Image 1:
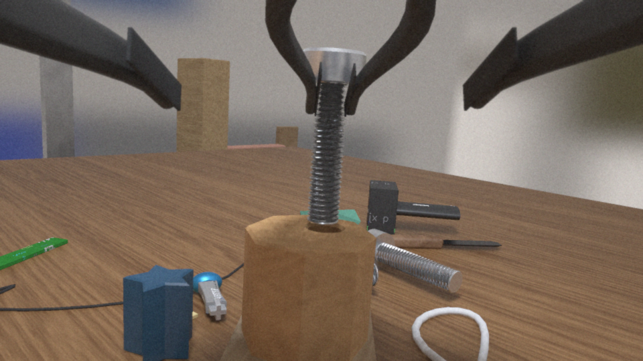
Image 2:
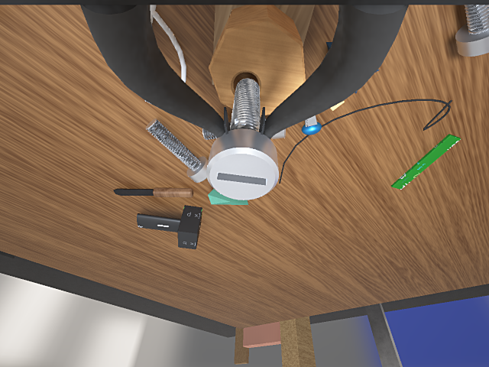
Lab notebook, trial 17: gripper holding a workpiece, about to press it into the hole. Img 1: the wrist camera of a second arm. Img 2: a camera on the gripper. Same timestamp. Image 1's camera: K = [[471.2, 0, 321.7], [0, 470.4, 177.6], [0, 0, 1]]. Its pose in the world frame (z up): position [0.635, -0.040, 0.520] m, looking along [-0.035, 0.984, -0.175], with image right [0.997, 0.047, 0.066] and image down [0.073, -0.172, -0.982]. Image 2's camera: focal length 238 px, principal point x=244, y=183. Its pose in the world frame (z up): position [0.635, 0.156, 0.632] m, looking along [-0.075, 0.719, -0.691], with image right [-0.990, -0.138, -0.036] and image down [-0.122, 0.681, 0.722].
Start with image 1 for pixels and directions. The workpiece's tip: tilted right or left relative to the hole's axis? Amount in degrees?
0°
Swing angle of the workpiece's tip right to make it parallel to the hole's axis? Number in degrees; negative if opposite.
0
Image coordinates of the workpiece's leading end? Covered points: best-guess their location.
x=322, y=221
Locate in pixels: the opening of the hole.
x=324, y=227
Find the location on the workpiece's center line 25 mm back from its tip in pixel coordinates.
x=325, y=181
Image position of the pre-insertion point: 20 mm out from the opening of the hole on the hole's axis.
x=327, y=195
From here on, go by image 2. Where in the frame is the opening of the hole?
x=246, y=86
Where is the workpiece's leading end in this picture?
x=247, y=89
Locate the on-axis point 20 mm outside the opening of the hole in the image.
x=245, y=97
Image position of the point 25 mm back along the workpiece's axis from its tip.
x=246, y=104
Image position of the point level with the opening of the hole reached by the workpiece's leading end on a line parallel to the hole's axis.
x=247, y=87
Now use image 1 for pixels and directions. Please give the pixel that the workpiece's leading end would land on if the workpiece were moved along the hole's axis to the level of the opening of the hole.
x=322, y=226
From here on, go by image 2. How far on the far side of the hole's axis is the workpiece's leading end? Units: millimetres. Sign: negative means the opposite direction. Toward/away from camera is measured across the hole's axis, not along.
1.2
